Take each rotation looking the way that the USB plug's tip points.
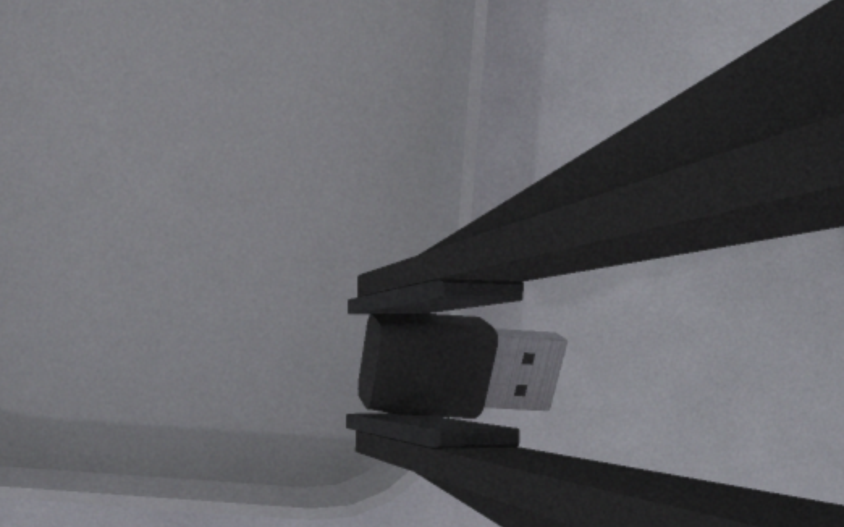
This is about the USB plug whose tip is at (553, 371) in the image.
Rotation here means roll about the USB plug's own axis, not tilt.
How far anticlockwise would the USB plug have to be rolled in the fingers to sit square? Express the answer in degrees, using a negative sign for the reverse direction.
19.0
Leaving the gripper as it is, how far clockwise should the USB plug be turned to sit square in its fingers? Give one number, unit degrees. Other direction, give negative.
-19.0
